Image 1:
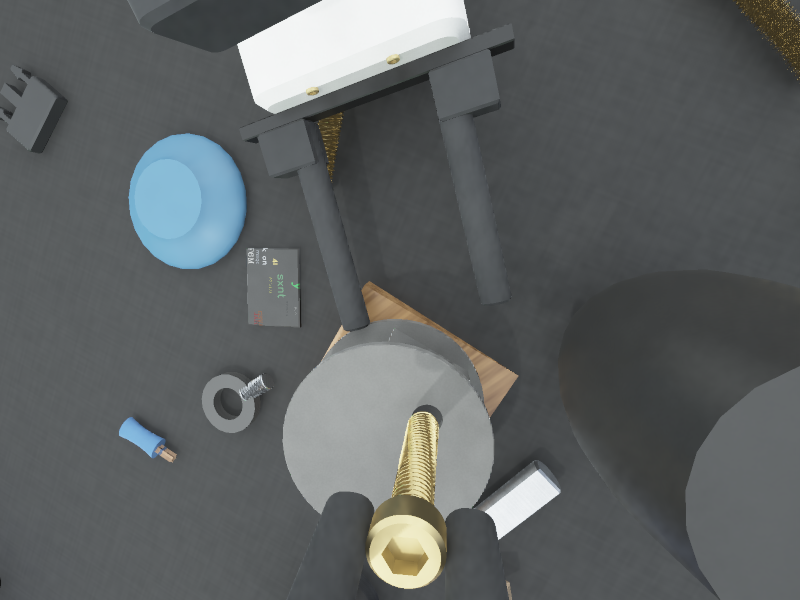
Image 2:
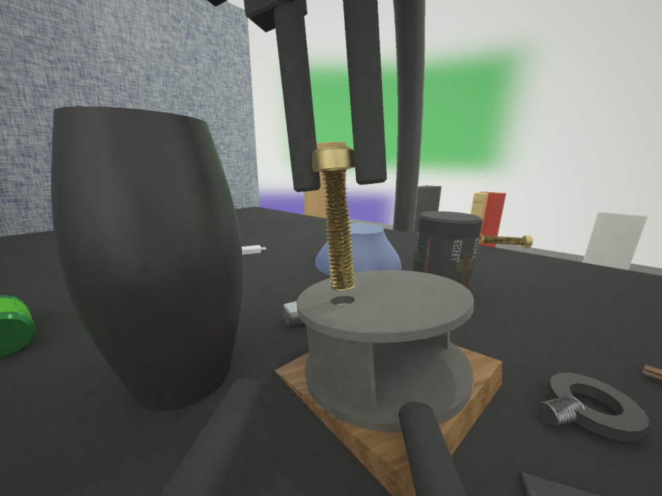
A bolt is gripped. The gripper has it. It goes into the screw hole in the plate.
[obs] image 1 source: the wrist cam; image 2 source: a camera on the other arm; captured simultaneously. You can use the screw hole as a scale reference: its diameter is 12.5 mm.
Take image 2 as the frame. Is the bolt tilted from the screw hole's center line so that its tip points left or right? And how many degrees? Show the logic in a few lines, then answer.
Tip at (342, 287)
50 mm back along its center line: (335, 182)
If it were straight, that would be at (333, 182)
The difference has a component of 1.4 px right
At about 2.21 px/mm, that's 1.4 / 2.21 = 0.6 mm
Its back end leans asin(0.6 / 50) = 1° that way, so its tip points left
Answer: left, 1 deg
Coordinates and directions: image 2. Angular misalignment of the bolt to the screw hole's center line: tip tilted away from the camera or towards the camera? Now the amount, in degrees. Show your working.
If it were straight, the bolt would be seen about 72° from end-on
It's seen about 69° from end-on
Its back end leans 72 - 69 = 3° towards the camera, so its tip points away from the camera
Answer: away, 3 deg
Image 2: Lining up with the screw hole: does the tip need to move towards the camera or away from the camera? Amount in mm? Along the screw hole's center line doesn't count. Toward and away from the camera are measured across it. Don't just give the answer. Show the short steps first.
Image 2: tip at (342, 287), screw hole at (342, 300)
Image 1: tip at (423, 425), screw hole at (427, 419)
Let g be the gap along the axis, d the offset away from image 2's camera, and s the offset to the right in image 2
s ≈ 0.8 mm
In image 2 it looks 6.4 mm out along the axis: 0.93 g + 0.36 d = 6.4
In image 1 it looks 2.3 mm out along the axis: 0.46 g + 0.83 d + 0.32 s = 2.3
Solving: g = 7.5 mm, d = -1.7 mm
Answer: away, 1.7 mm
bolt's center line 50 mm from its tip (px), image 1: (410, 514)
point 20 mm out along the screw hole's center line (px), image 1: (425, 446)
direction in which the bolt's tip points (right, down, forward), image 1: [0.11, -0.14, 0.98]
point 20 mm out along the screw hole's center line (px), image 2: (338, 261)
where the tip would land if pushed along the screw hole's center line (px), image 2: (344, 301)
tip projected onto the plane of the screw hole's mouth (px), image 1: (424, 416)
